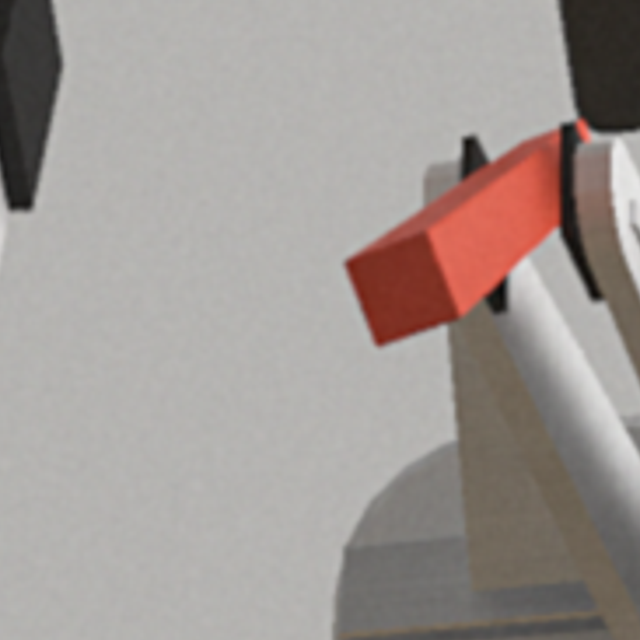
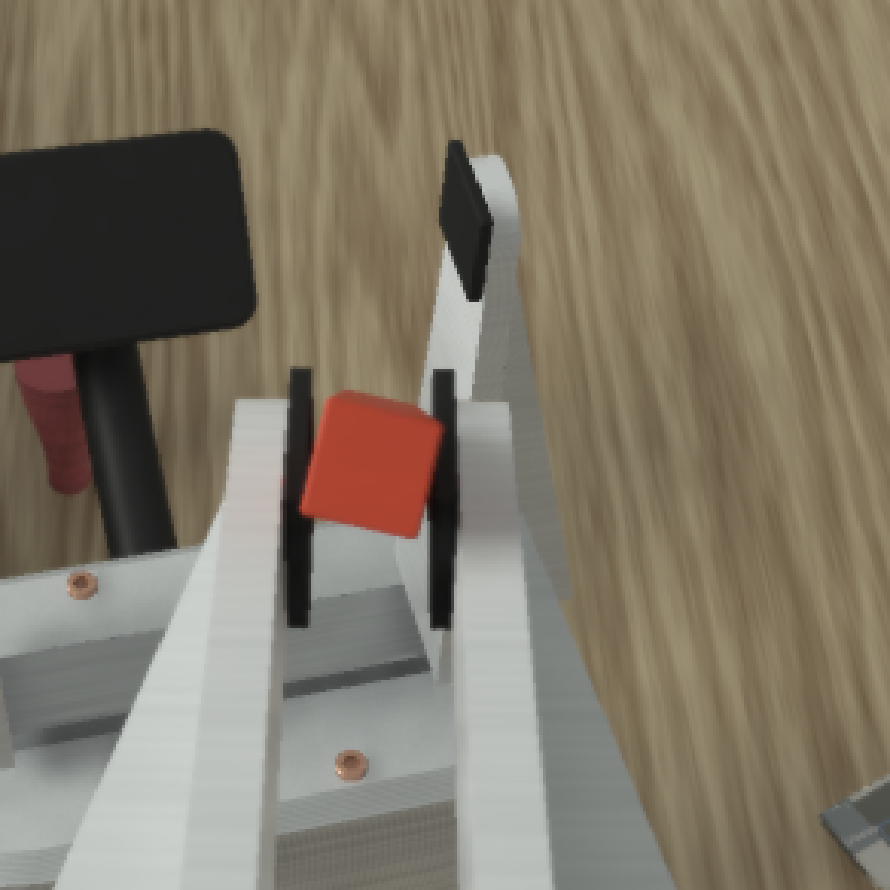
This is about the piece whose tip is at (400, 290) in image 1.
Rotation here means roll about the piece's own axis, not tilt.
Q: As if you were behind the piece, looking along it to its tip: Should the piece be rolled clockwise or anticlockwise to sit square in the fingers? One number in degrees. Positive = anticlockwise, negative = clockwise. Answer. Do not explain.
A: 12
